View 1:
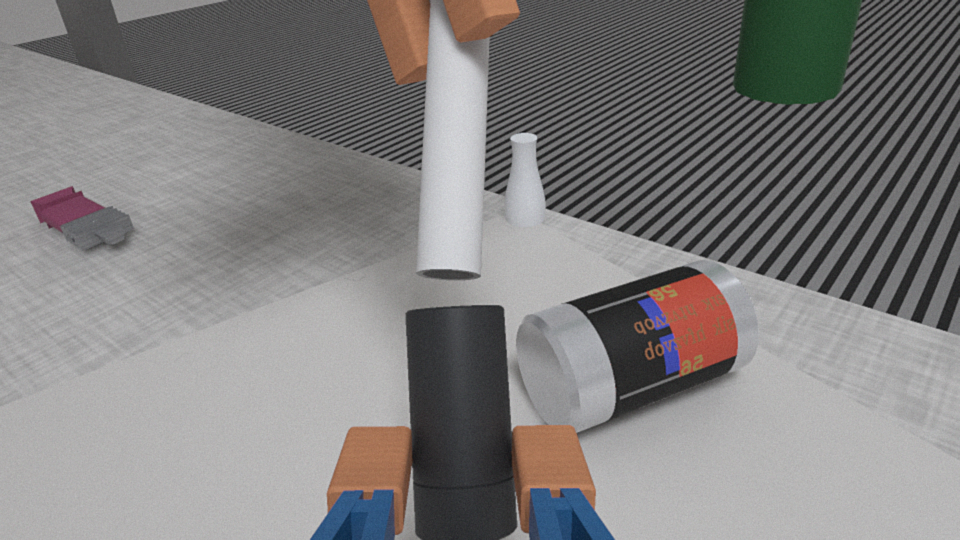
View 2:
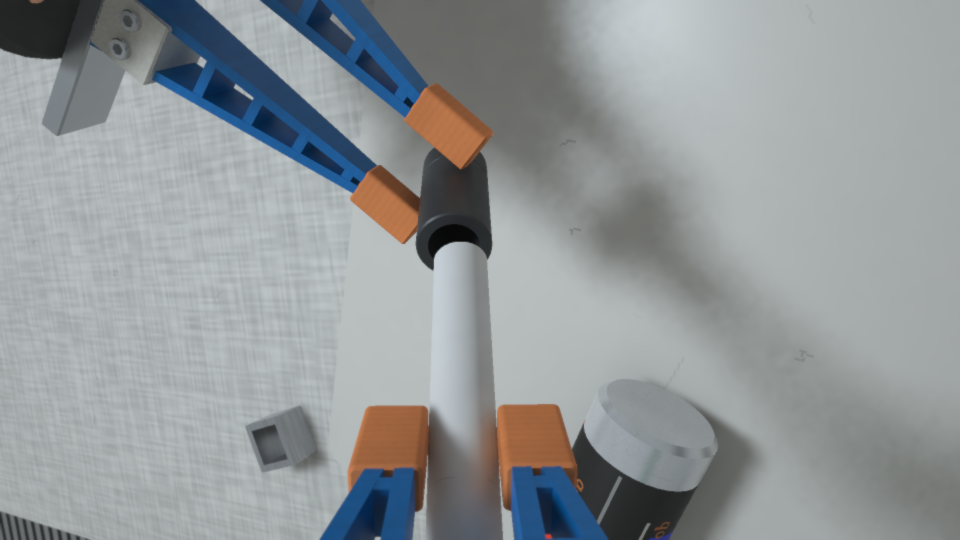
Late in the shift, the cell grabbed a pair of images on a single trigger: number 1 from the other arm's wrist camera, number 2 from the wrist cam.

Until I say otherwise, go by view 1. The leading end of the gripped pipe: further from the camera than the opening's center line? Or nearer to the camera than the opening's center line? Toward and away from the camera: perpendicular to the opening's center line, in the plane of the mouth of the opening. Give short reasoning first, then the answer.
View 1: tip at x=448, y=274, opening at x=454, y=308
View 2: tip at x=460, y=262, opening at x=454, y=246
Let g be the gap along the axis, d the offset away from view 1's camera, and s the offset to the right in view 1
s ≈ -0.7 mm
In view 1 it looks 5.7 mm out along the axis: 1.0 g - 0.05 d = 5.7
In view 2 it looks 1.4 mm across the axis (right is positive): 0.84 d - 0.54 s = 1.4
Solving: g = 5.8 mm, d = 1.2 mm
Final answer: Further

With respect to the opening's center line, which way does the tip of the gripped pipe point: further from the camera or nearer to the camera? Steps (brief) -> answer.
Tip at x=448, y=274
30 mm back along its center line: x=455, y=108
If it were straight, that would be at x=439, y=103
The difference has a component of 4.5 px further from the camera
At about 2.02 px/mm, that's 4.5 / 2.02 = 2.2 mm
Its back end leans asin(2.2 / 30) = 4° that way, so its tip points nearer to the camera
Final answer: Nearer

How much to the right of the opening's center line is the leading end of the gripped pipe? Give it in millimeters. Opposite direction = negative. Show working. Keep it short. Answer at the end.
Tip at x=448, y=274, opening at x=454, y=308
Gap along the axis ≈ 5.8 mm
Pushed straight in, it lands at x=450, y=309
Its miss has a component of 4.4 px to the left
Scale that way ≈ 5.99 px/mm
Offset = 4.4 / 5.99 = 0.7 mm
Final answer: -0.7

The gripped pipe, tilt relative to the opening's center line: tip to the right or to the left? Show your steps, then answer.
Tip at x=448, y=274
30 mm back along its center line: x=455, y=108
If it were straight, that would be at x=439, y=103
The difference has a component of 16.3 px to the right
At about 5.7 px/mm, that's 16.3 / 5.7 = 2.9 mm
Its back end leans asin(2.9 / 30) = 6° that way, so its tip points to the left
Final answer: Left
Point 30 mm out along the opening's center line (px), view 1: x=445, y=133
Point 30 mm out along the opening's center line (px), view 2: x=452, y=340
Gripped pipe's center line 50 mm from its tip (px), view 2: x=463, y=483
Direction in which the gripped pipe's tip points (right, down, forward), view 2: [-0.03, -0.68, 0.74]
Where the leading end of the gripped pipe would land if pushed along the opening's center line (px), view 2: x=460, y=246
